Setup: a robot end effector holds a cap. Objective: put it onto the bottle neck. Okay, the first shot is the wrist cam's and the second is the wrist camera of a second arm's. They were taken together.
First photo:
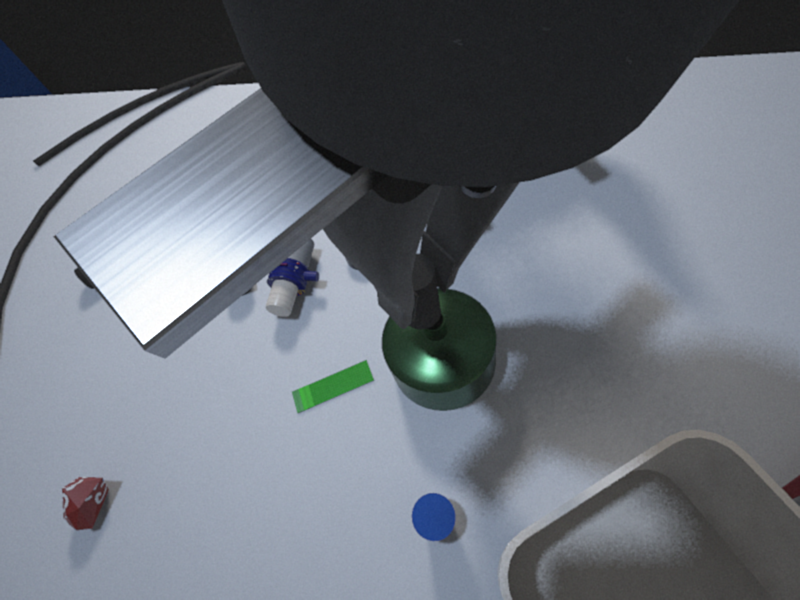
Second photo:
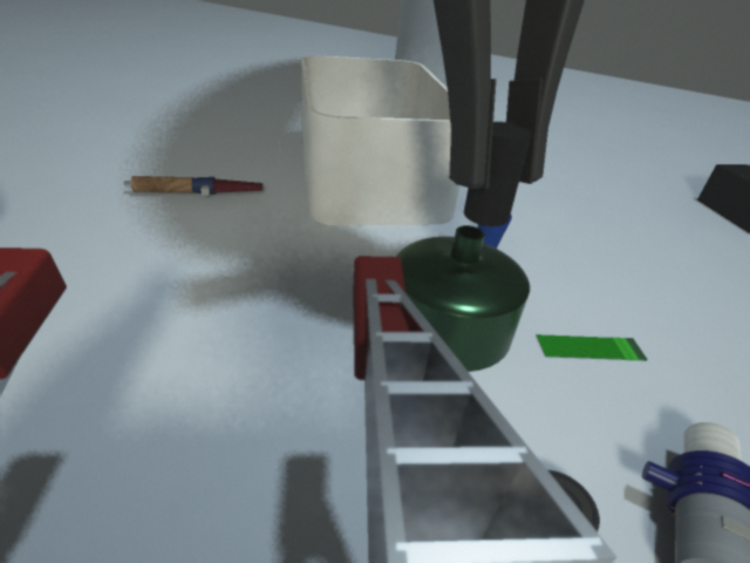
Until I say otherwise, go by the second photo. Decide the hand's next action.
Shift the cap 4.2 mm left. Then push it straight on.
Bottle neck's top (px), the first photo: (433, 319)
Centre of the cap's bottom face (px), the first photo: (421, 312)
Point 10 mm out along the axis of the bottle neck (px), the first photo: (430, 308)
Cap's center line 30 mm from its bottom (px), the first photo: (412, 274)
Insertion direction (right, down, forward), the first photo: [0.18, 0.49, 0.85]
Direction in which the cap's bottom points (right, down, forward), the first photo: [0.16, 0.49, 0.86]
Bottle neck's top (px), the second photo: (470, 232)
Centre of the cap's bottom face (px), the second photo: (486, 215)
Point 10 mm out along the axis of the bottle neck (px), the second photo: (475, 208)
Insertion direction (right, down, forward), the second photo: [-0.08, 0.80, 0.59]
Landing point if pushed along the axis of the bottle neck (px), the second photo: (481, 234)
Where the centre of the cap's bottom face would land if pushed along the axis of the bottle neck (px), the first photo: (423, 320)
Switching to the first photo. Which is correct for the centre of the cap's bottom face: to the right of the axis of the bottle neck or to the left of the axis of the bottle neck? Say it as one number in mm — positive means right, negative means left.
-4.2
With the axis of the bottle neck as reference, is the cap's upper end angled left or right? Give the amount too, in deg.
Right, 1 degree
